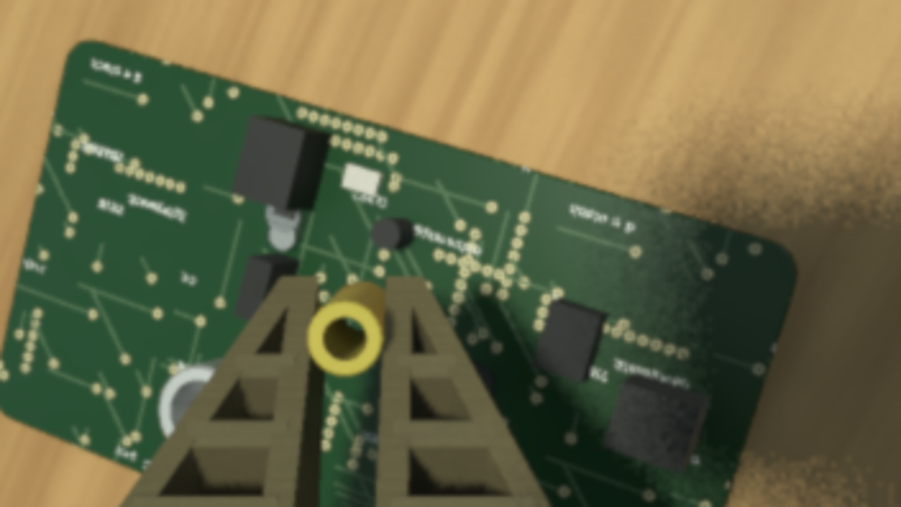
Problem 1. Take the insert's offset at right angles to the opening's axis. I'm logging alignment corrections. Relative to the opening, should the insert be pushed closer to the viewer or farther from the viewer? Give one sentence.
It should be pushed farther from the viewer.
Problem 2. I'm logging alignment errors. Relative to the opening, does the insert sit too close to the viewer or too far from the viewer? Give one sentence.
It sits too close to the viewer.
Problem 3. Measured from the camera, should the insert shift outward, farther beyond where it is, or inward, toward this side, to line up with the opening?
Outward
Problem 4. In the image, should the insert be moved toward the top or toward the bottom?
Bottom
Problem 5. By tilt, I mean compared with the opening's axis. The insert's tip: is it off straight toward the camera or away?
Away, by 19°.
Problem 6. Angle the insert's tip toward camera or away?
toward
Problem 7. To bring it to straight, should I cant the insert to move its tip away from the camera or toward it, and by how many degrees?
Tip toward the camera, 19°
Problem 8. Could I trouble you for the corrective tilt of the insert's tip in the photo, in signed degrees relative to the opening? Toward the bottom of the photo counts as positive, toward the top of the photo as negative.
+5°
